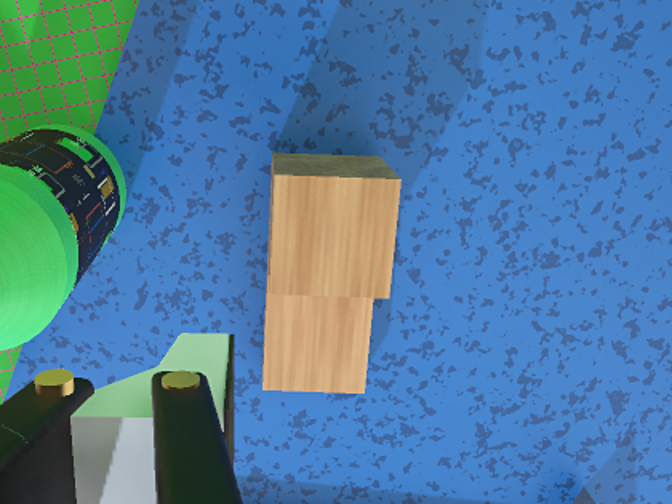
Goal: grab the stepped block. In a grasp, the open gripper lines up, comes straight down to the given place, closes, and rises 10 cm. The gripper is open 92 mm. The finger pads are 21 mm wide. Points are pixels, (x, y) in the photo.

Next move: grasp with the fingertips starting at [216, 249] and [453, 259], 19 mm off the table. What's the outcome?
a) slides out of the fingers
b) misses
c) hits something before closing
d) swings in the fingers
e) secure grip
e
